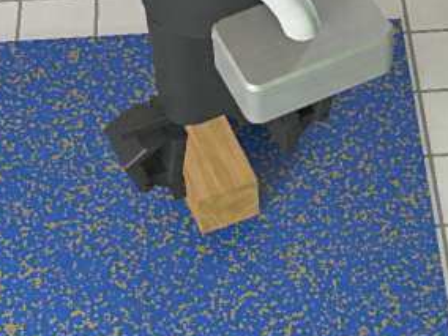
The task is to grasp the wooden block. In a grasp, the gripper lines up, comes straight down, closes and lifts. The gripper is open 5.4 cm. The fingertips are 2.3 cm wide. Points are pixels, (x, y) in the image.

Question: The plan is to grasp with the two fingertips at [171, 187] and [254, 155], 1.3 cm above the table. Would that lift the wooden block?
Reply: Yes
